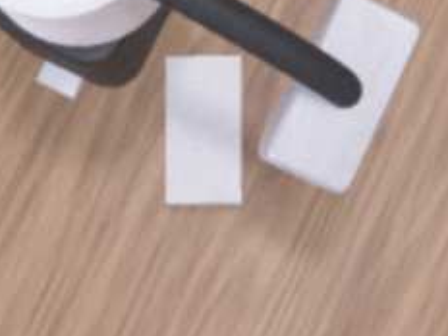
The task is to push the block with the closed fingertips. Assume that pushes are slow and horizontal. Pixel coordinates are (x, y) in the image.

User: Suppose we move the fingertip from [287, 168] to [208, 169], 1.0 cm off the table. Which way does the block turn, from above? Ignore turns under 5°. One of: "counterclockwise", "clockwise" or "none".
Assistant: clockwise
